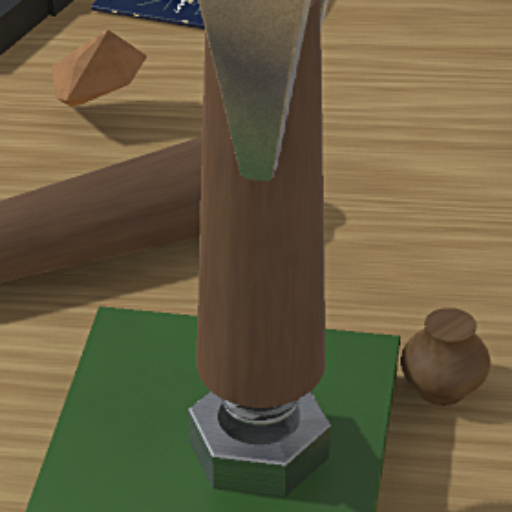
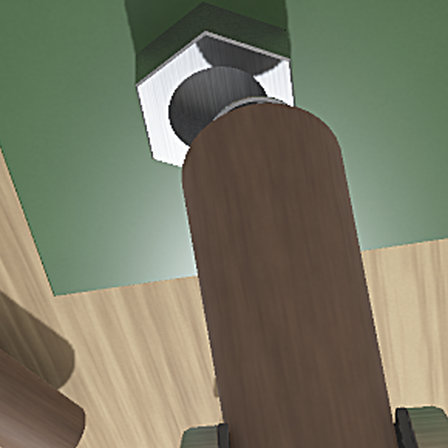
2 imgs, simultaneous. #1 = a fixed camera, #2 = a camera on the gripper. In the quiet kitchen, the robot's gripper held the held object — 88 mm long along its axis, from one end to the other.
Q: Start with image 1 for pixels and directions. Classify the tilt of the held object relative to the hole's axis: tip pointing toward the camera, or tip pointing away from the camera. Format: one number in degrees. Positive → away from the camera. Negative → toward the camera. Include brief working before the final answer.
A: If it were straight, the held object would be seen about 47° from end-on
It's seen about 45° from end-on
Its back end leans 47 - 45 = 2° toward the camera, so its tip points away from the camera
=> 2
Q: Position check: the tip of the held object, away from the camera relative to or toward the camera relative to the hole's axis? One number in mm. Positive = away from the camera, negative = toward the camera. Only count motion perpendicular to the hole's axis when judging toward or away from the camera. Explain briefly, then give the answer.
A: Image 1: tip at (260, 398), hole at (259, 415)
Image 2: tip at (255, 136), hole at (218, 112)
Let g be the gap along the axis, d the offset away from image 1's camera, and s the offset to the right in image 1
s ≈ 0.2 mm
In image 1 it looks 3.4 mm out along the axis: 0.72 g + 0.69 d = 3.4
In image 2 it looks 5.5 mm across the axis (right is positive): -0.98 d - 0.22 s = 5.5
Solving: g = 10.1 mm, d = -5.7 mm
=> -5.7
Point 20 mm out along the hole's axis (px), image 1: (260, 341)
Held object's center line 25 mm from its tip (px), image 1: (261, 303)
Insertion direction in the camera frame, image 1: [0.06, 0.67, 0.74]
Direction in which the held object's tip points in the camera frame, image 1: [0.07, 0.64, 0.76]
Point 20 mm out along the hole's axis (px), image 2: (225, 184)
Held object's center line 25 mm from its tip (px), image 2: (273, 235)
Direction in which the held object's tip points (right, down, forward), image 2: [-0.06, -0.73, 0.68]
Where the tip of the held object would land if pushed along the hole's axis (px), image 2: (250, 101)
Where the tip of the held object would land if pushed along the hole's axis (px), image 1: (260, 434)
